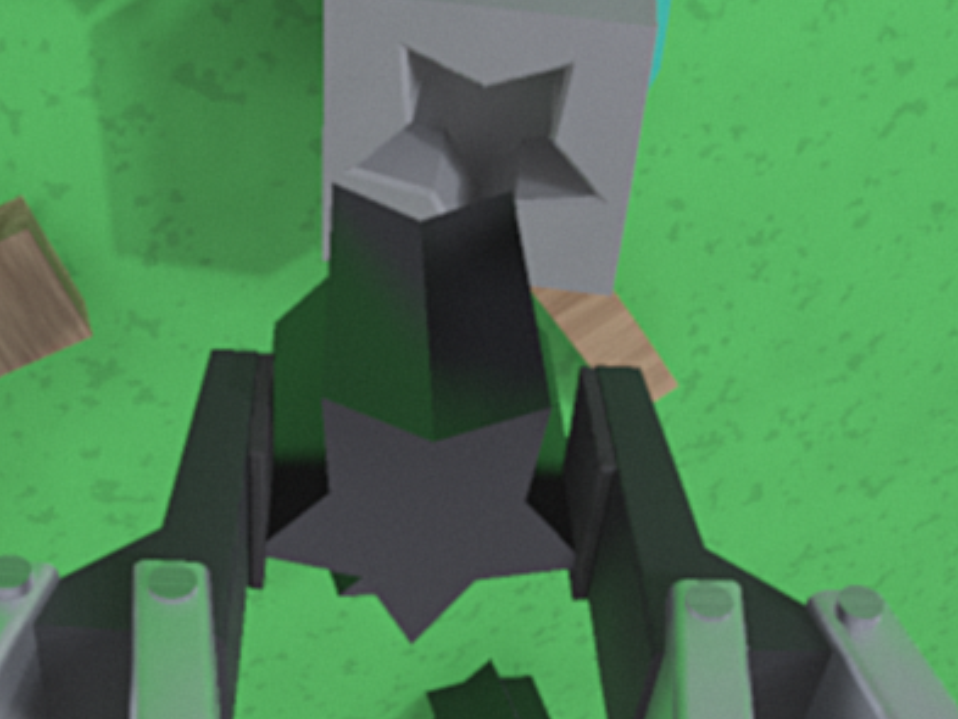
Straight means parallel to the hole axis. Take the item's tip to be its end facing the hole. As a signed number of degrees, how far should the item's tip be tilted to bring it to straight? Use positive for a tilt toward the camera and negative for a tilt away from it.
+8°
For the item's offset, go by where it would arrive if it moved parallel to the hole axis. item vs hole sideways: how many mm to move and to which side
5 mm, right
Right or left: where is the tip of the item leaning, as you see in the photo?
left
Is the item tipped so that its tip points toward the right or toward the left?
Its tip points toward the left.
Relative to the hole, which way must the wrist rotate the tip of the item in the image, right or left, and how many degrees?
Right, 8 degrees
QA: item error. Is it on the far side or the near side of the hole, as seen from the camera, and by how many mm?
Far side, 2 mm
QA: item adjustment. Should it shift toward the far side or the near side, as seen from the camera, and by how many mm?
Near side, 2 mm
